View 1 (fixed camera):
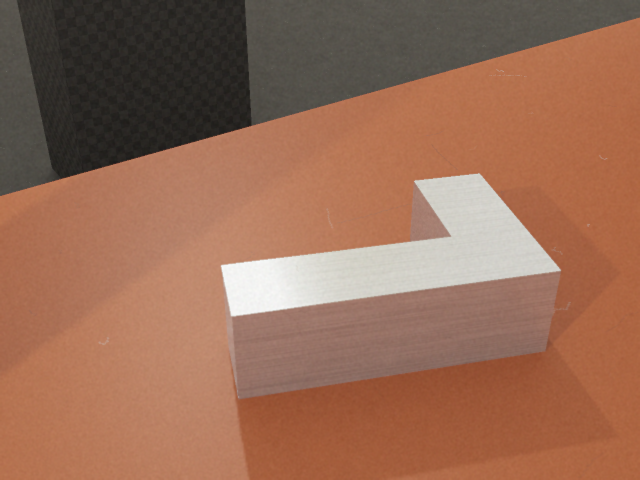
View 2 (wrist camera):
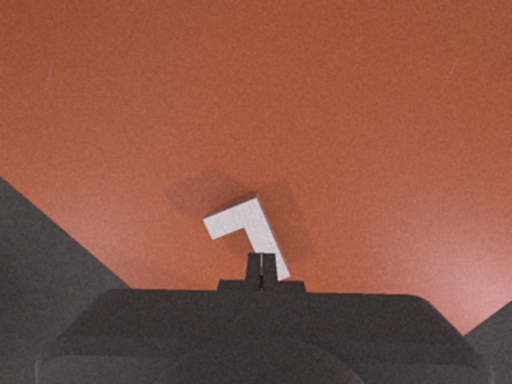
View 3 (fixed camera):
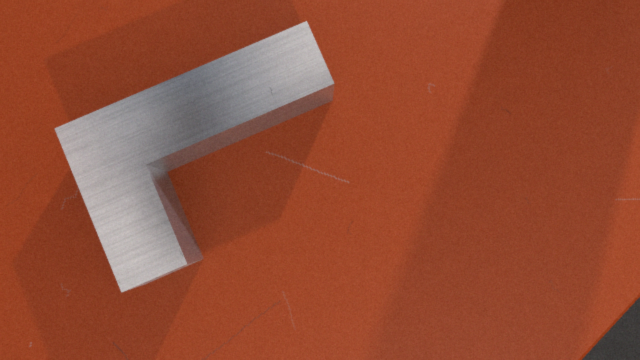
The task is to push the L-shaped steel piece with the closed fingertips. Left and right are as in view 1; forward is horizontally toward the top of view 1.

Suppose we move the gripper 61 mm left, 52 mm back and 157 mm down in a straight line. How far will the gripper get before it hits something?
All the way
